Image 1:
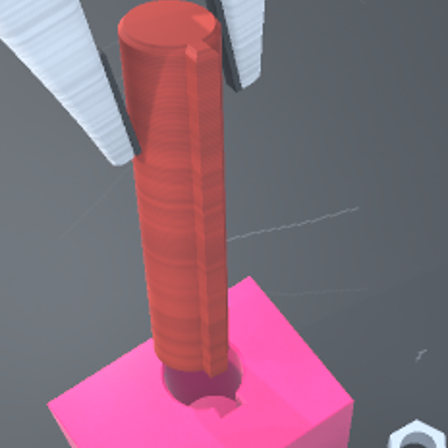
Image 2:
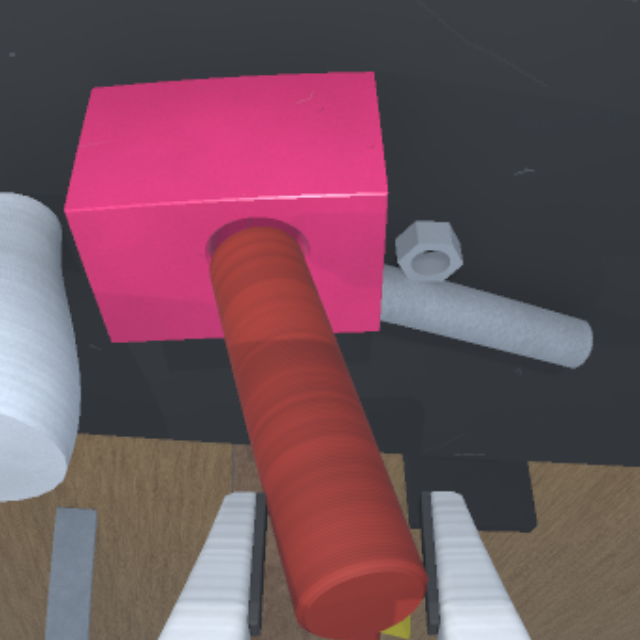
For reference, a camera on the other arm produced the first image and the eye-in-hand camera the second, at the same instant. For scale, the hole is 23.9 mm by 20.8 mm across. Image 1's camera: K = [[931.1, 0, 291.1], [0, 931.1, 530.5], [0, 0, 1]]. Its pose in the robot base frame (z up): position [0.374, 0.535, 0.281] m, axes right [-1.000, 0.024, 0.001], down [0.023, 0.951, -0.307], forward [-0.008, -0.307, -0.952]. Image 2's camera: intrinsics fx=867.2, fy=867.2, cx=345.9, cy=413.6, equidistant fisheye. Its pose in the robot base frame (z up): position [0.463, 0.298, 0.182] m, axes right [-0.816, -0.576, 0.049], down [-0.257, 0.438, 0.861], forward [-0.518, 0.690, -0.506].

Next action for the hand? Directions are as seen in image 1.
Swing the gripped insert's tail end 5.5° left and 16.9° toward the camera, pivoting on its tip. Move the gripped insert 1.8 mm right and 3.8 mm toward the camera. Then slide it straight in.
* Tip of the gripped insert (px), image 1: (191, 348)
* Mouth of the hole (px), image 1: (203, 371)
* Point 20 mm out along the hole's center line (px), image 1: (196, 332)
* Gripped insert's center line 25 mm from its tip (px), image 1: (186, 269)
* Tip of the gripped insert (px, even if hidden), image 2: (255, 263)
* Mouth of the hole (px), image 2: (257, 253)
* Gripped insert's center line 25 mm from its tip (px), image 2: (280, 342)
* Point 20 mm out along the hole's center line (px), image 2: (256, 329)
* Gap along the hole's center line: 6.4 mm
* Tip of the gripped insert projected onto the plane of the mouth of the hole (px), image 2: (256, 240)
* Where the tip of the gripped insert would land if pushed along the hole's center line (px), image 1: (194, 359)
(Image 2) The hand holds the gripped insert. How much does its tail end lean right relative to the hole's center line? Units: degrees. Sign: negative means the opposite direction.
10.8
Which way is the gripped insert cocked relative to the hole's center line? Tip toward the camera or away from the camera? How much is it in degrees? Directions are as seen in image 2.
14.1° away
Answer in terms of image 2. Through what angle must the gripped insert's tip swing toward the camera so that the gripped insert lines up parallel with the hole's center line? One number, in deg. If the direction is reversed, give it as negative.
14.1
